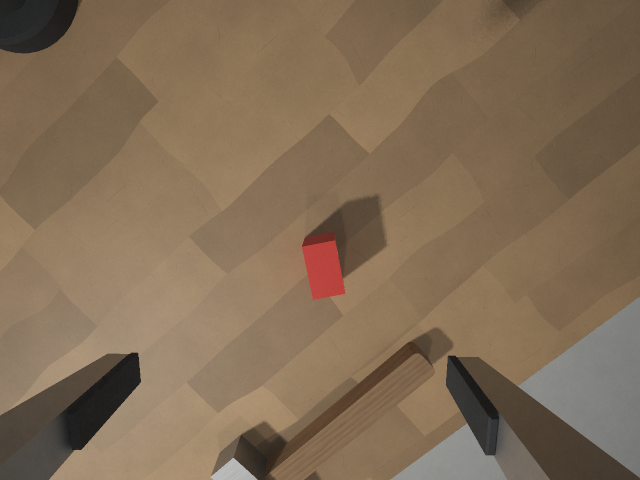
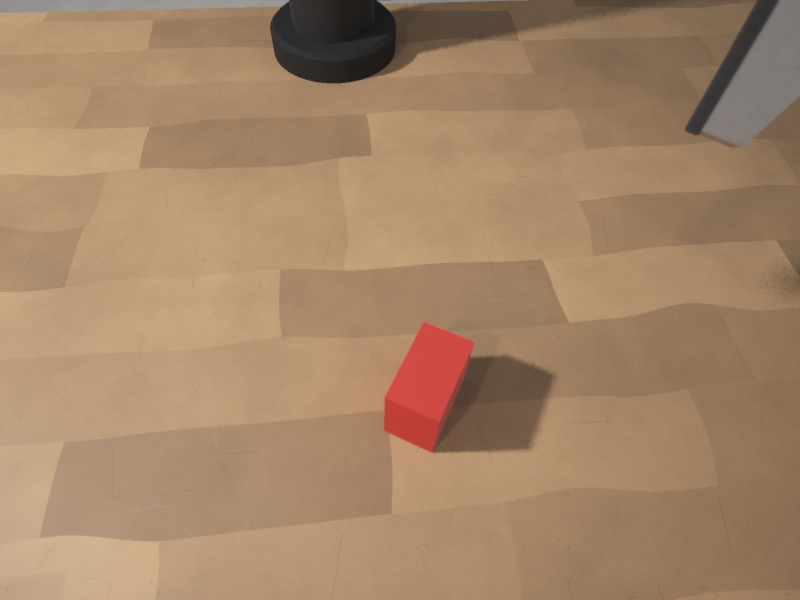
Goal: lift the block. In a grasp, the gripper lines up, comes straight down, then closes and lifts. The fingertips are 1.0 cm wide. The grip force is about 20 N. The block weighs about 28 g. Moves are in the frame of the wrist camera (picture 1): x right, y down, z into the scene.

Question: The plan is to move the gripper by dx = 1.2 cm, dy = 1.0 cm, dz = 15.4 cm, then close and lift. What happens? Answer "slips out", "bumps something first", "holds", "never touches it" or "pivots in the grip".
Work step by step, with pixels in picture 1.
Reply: Open fingertips: (258, 308) and (390, 309)
Their height above the table: 2.2 cm
Way in: clear.
Between the pads: nothing. They close 0.7 cm to the side of it.
Answer: never touches it

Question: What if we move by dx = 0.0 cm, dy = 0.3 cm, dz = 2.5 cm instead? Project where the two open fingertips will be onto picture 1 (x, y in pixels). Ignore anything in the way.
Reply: (171, 352) and (424, 354)

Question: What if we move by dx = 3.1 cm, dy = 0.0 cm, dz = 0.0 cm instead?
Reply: (238, 367) and (545, 370)
